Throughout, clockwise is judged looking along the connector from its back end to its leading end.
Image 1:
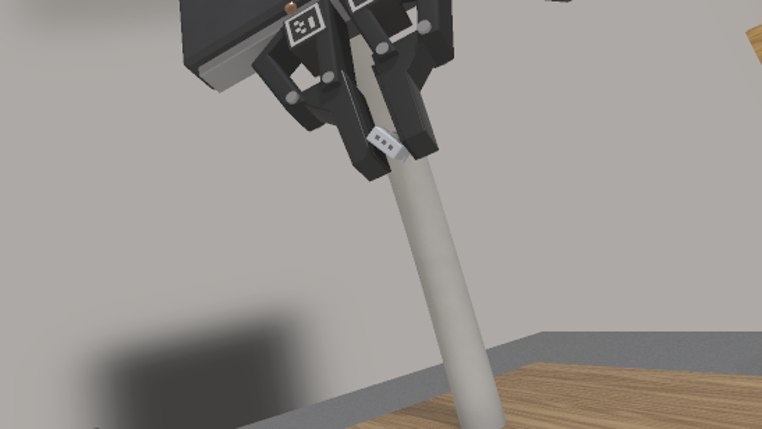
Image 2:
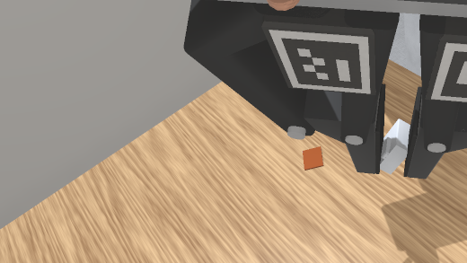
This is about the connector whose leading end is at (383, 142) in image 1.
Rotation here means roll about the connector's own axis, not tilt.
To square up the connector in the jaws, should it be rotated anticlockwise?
yes
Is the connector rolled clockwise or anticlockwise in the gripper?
clockwise
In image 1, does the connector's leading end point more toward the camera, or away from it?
toward
